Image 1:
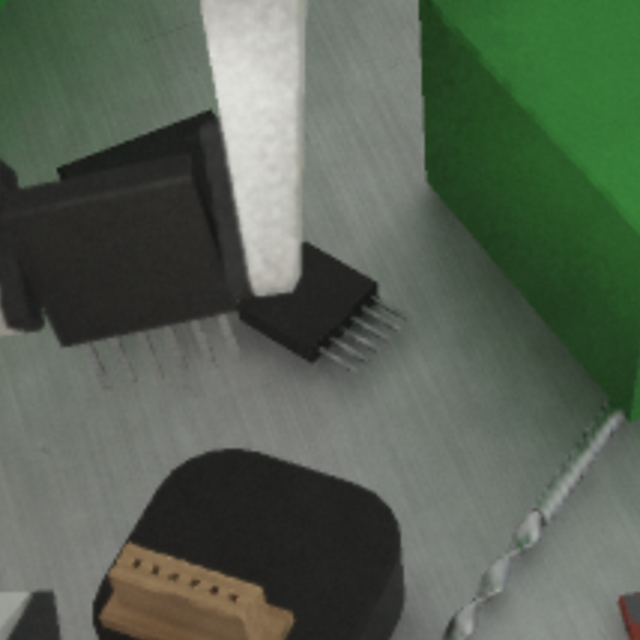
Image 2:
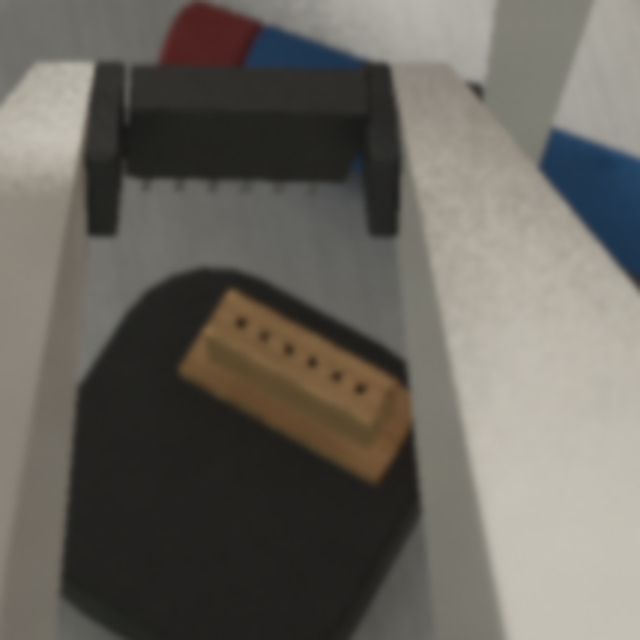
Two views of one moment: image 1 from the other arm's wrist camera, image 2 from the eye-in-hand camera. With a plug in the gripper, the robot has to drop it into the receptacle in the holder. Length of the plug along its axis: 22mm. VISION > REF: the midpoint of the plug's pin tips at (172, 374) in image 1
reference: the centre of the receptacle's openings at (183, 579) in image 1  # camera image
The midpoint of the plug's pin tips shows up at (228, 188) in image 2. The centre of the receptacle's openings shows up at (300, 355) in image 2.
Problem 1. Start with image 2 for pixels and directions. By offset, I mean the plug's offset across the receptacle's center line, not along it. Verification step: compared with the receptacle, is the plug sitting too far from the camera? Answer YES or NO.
YES

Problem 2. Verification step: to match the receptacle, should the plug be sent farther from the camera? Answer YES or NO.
NO

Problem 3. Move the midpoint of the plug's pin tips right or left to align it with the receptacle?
Right

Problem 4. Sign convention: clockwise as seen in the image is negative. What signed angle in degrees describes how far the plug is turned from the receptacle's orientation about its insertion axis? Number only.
31

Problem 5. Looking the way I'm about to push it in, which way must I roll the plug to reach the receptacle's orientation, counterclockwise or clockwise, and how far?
Clockwise, 31°.

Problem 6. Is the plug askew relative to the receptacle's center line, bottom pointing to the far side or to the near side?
Far side

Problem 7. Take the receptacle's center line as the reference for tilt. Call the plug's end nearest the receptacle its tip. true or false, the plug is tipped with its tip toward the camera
false

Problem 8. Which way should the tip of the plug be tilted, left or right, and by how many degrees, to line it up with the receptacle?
Right, 6 degrees

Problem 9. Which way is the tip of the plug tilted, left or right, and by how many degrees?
Left, 6 degrees
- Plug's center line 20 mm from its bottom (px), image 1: (103, 206)
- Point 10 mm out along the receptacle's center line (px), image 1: (168, 532)
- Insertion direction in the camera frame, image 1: [0.01, 0.50, 0.87]
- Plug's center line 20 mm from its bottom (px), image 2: (249, 101)
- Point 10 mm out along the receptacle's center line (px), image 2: (300, 318)
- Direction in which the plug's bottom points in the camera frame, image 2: [-0.07, 0.33, 0.94]
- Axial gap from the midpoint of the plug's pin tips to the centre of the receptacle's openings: 37 mm
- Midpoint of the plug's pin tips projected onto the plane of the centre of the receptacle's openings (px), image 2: (242, 348)
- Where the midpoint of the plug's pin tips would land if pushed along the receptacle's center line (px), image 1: (230, 578)

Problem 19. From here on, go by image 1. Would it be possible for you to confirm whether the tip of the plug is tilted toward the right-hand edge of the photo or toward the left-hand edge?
It is tilted toward the right-hand edge.

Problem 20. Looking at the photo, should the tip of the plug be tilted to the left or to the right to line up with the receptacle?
To the left.
